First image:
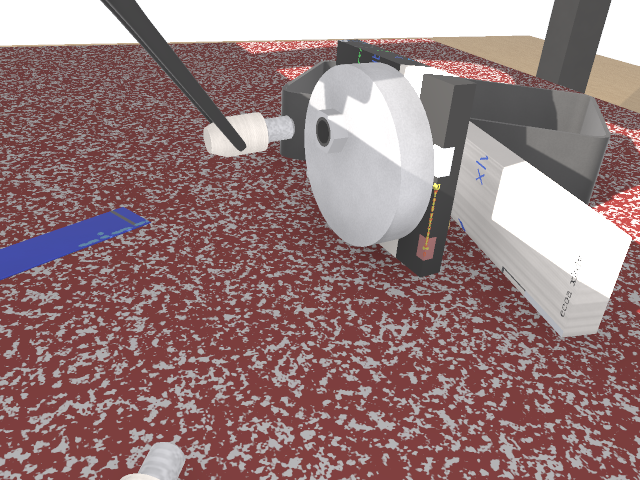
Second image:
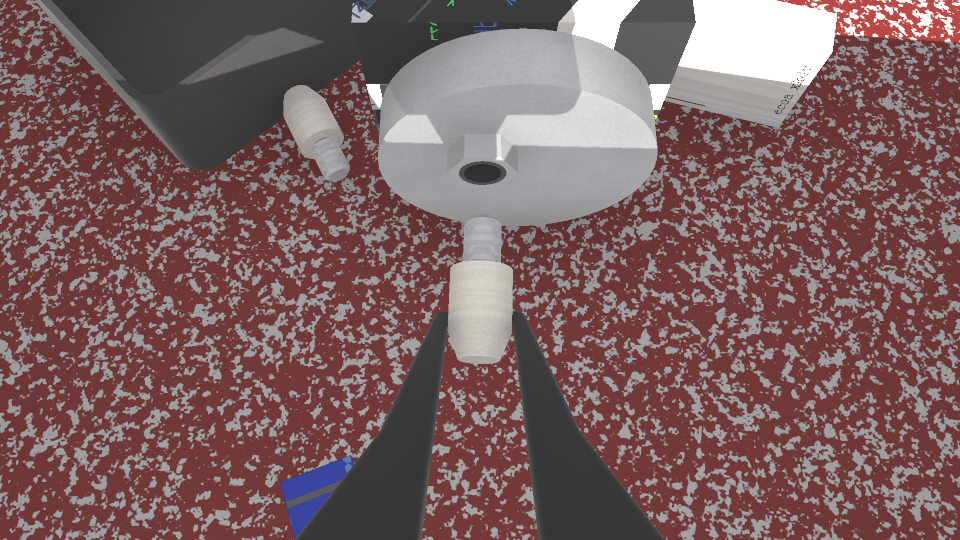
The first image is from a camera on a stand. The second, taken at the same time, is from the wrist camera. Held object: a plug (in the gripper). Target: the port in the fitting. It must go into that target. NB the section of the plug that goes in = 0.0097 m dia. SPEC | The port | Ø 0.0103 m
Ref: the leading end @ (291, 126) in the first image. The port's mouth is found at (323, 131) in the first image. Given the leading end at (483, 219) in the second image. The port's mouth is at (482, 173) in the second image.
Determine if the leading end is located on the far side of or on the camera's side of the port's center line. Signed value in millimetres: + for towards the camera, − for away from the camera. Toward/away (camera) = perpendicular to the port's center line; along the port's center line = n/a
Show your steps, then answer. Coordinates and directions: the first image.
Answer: The first image: leading end at (291, 126), port at (323, 131)
The second image: leading end at (483, 219), port at (482, 173)
Let g be the gap along the axis, d the offset away from the first image's camera, and s the offset downward in the first image
s ≈ -3.8 mm
In the first image it looks 13.0 mm out along the axis: 0.88 g + 0.48 d = 13.0
In the second image it looks 0.1 mm across the axis (right is positive): -0.94 d + 0.35 s = 0.1
Solving: g = 15.6 mm, d = -1.5 mm
So: 1.5

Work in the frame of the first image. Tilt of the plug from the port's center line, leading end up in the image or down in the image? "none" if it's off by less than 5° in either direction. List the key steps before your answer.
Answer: Leading end at (291, 126)
30 mm back along its center line: (224, 137)
If it were straight, that would be at (224, 134)
The difference has a component of 3.4 px down in the image
At about 2.54 px/mm, that's 3.4 / 2.54 = 1.3 mm
Its back end leans asin(1.3 / 30) = 2° that way, so its leading end points up in the image
So: none
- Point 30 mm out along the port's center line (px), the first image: (260, 139)
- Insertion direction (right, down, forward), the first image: [0.87, -0.19, 0.45]
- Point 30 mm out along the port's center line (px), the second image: (482, 276)
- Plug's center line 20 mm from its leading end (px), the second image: (480, 293)
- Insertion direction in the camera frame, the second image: [0.00, -0.93, 0.37]
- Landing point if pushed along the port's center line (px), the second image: (483, 165)
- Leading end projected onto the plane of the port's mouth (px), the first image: (323, 123)

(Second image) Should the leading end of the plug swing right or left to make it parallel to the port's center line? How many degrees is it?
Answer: 2° left

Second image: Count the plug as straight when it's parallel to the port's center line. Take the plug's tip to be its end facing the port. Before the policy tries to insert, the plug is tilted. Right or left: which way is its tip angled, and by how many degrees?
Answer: Right, 2 degrees
